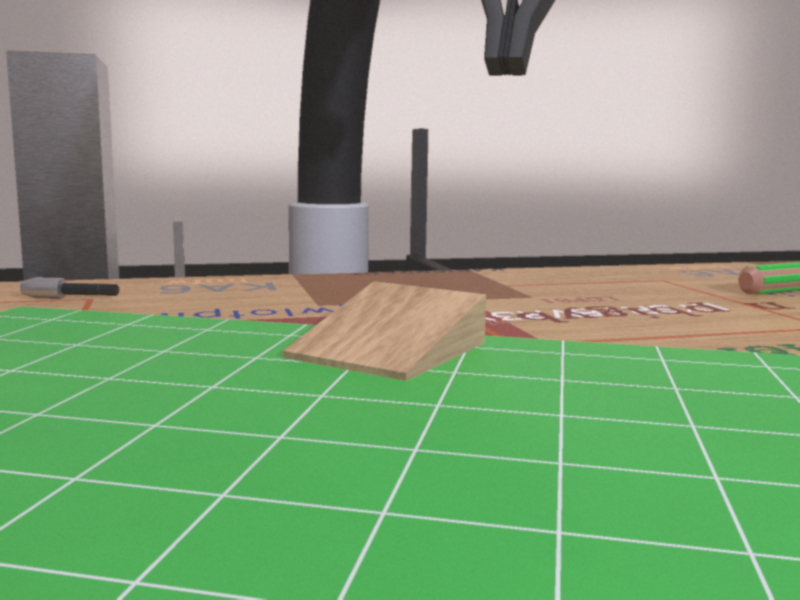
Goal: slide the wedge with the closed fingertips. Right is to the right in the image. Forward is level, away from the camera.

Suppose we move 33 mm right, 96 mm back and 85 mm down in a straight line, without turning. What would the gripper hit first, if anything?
Nothing
